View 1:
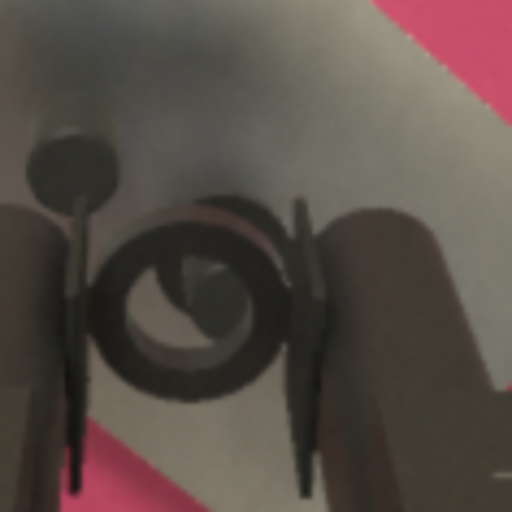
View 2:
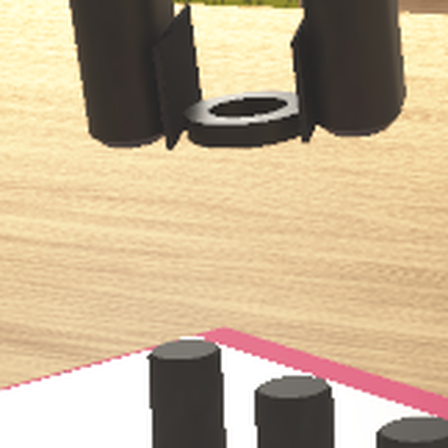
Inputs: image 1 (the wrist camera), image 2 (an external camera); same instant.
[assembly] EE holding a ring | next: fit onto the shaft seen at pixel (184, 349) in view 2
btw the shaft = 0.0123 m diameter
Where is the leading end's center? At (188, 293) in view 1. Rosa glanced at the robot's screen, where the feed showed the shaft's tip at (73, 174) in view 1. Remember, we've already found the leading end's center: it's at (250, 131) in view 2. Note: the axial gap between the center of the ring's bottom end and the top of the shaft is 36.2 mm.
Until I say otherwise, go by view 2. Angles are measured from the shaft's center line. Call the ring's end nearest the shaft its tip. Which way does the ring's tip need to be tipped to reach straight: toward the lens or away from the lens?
Toward the lens, by 4°.
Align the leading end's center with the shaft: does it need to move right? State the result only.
no
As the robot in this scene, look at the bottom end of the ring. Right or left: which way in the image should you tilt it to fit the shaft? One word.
left
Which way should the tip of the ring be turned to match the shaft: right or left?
Left
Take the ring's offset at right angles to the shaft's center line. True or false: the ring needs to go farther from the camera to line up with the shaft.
True
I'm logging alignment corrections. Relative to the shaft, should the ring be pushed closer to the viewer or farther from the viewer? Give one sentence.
It should be pushed farther from the viewer.
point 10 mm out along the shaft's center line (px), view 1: (71, 201)
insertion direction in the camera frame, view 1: [-0.04, -0.21, 0.98]
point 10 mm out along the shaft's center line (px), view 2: (181, 290)
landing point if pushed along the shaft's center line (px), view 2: (260, 349)
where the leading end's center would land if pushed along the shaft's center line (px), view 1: (170, 175)
